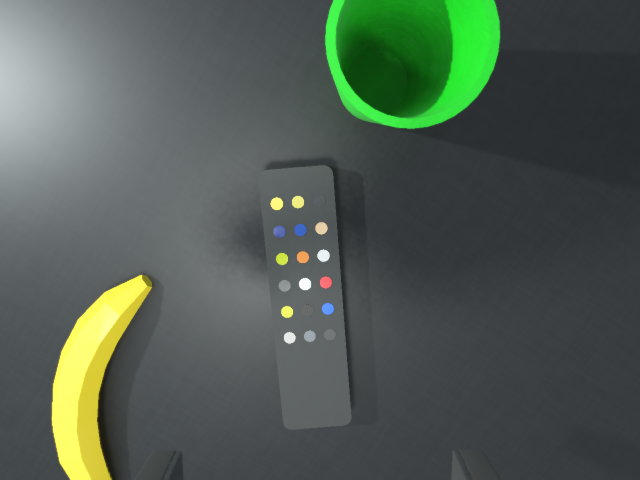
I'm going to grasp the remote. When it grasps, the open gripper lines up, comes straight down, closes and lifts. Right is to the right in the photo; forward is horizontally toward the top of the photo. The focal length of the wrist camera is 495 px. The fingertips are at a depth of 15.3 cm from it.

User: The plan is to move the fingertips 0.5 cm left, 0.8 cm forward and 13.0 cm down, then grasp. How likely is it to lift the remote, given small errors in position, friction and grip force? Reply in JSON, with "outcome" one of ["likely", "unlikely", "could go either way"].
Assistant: {"outcome": "unlikely"}
